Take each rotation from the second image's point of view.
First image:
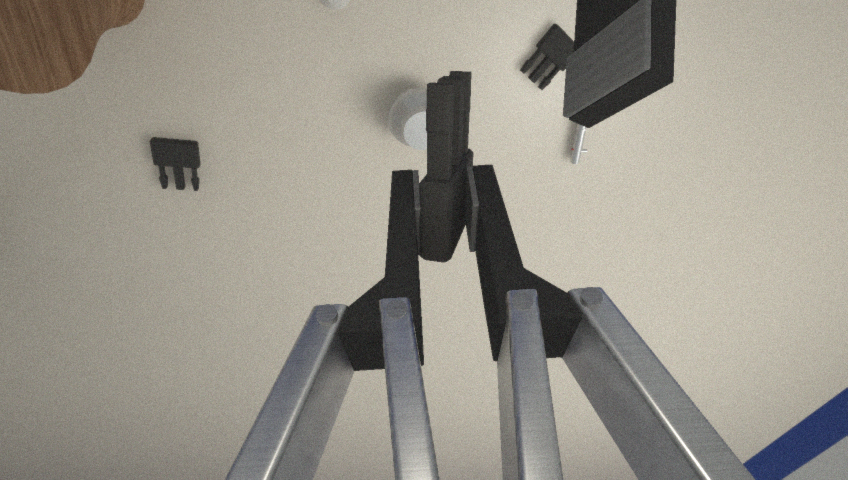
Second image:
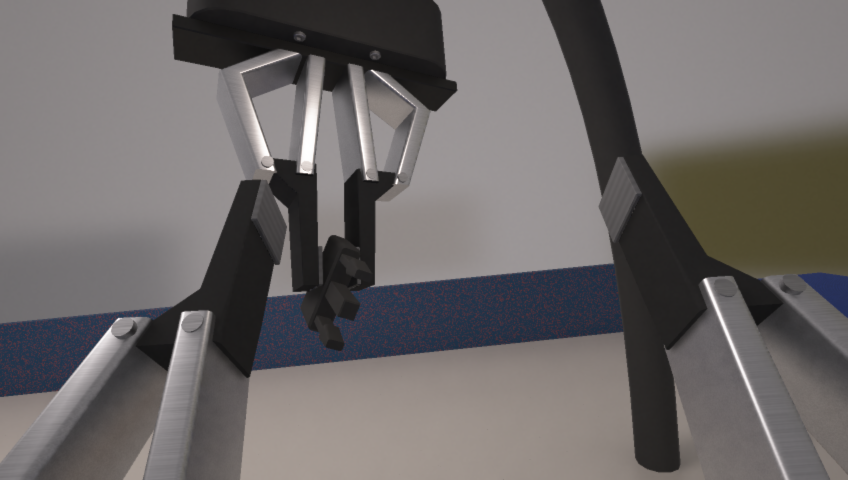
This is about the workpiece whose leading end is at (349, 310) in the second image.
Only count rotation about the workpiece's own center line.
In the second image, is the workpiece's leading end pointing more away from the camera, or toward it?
Toward

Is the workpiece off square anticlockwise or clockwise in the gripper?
Clockwise

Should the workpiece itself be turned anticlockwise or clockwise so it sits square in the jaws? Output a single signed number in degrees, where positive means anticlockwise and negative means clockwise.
17
